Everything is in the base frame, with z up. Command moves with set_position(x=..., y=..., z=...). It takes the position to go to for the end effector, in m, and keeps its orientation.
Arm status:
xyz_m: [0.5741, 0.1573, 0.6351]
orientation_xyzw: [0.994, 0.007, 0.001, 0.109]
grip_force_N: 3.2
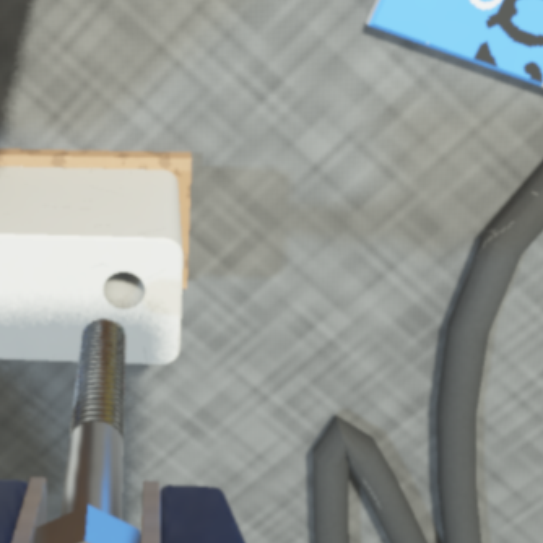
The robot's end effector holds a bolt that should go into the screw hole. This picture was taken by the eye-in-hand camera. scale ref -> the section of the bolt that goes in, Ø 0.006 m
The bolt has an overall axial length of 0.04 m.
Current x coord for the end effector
0.5741

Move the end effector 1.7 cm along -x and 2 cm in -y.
set_position(x=0.5571, y=0.1373, z=0.6351)
